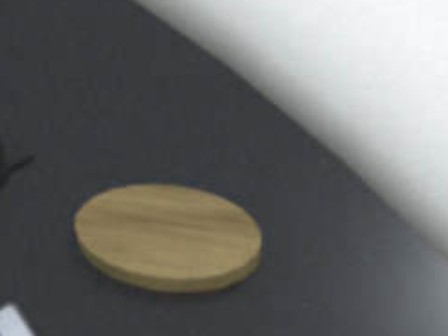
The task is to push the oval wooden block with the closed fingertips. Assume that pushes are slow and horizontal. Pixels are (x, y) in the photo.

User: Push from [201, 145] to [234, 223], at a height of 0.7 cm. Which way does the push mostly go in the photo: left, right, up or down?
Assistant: down

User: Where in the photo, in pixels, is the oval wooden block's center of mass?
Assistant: [168, 237]

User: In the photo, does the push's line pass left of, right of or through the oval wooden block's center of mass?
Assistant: Right of it

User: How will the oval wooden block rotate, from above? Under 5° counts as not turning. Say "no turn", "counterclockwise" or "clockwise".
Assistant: clockwise
